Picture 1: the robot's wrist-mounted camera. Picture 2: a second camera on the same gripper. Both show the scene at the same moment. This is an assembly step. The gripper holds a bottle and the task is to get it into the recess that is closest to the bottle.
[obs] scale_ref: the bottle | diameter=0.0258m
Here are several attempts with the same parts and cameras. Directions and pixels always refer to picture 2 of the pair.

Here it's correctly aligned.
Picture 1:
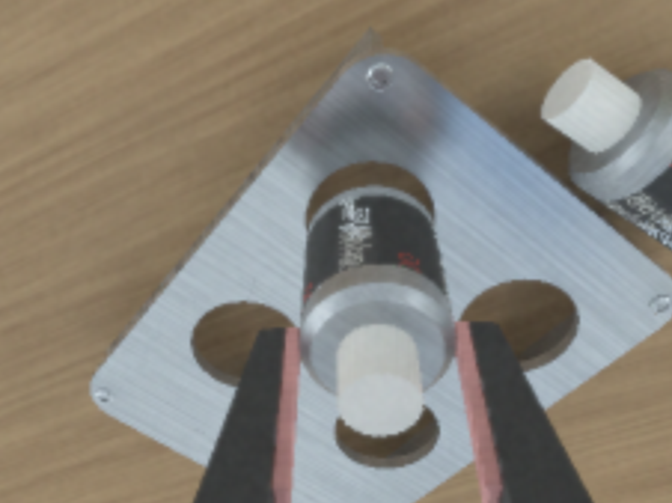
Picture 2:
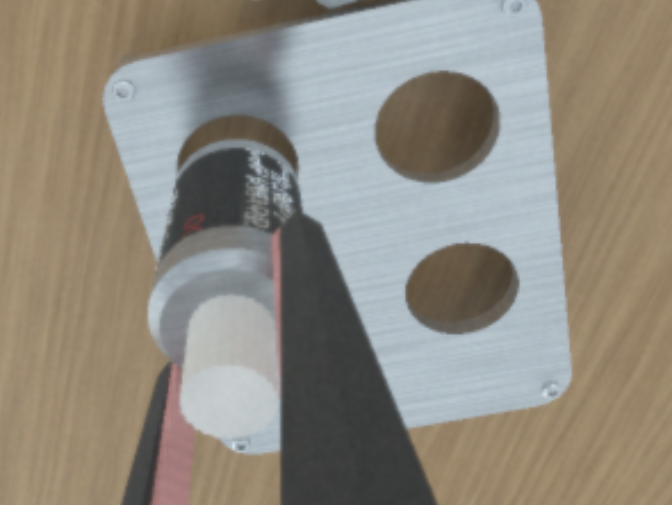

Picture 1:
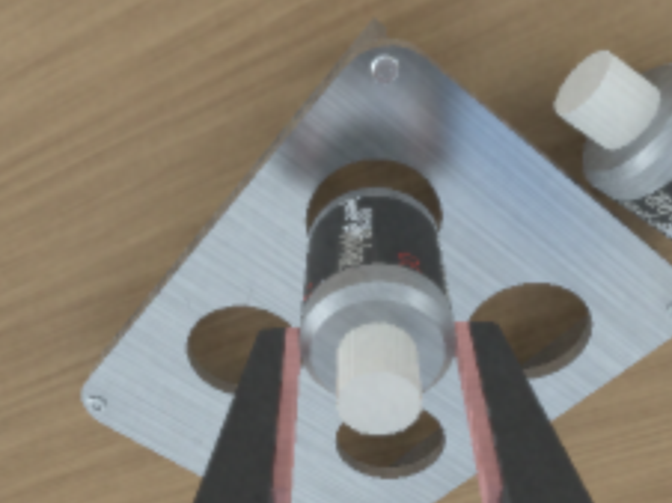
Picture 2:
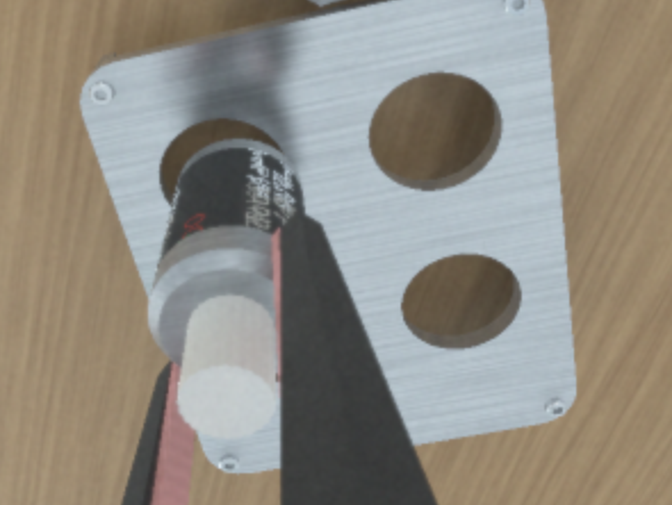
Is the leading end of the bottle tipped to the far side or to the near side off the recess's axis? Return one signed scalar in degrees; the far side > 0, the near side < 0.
-0.2
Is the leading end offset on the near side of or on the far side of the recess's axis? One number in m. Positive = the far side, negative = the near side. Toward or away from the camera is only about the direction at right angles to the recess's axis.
0.002
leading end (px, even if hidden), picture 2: x=240, y=189
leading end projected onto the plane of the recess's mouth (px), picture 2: x=240, y=187
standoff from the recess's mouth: 0.001 m
